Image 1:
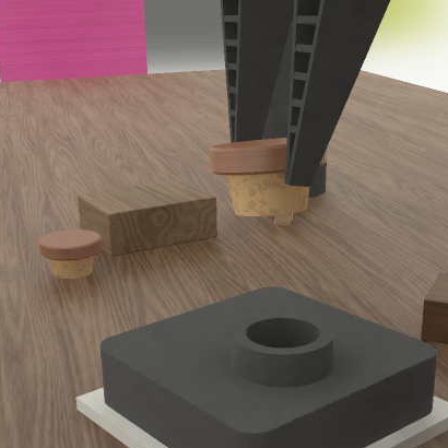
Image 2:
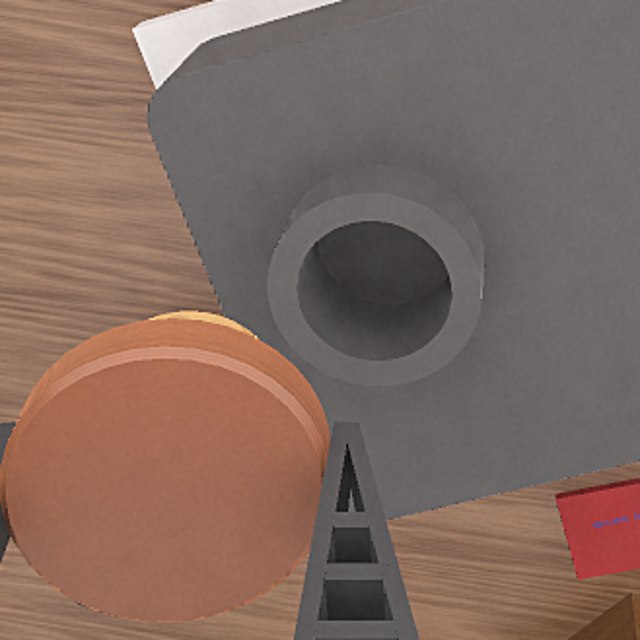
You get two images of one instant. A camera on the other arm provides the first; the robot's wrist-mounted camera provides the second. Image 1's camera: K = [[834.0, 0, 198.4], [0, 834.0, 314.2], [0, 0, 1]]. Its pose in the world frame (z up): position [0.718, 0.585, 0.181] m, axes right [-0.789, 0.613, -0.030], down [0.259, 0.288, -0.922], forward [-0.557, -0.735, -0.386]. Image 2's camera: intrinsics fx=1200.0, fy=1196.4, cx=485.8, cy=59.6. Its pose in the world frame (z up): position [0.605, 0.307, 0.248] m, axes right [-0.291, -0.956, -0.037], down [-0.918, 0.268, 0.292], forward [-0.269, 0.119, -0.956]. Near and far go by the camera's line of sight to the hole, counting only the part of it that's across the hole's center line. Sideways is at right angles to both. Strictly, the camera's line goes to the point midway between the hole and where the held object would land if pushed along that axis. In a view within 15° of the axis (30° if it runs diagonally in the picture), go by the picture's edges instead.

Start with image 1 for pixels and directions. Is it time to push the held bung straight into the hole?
Not yet. Tilt the held bung's back end 4° right and 8° to the near side, pivoting on its leading end. Shift the held bung 4 mm right and 23 mm to the far side. Then slide it straight in.

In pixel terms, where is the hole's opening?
x=282, y=332

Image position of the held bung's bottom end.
x=271, y=210

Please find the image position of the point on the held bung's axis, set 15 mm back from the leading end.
x=268, y=166

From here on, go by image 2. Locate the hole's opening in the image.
x=374, y=292

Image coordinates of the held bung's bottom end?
x=189, y=390

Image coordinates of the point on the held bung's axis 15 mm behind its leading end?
x=175, y=454

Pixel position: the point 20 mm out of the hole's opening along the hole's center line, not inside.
x=359, y=347

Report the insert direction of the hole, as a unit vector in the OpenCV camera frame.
[0.04, -0.29, 0.96]

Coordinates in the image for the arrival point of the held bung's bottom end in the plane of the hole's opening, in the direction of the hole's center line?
x=272, y=222

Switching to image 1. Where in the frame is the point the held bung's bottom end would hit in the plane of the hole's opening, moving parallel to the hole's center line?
x=270, y=357
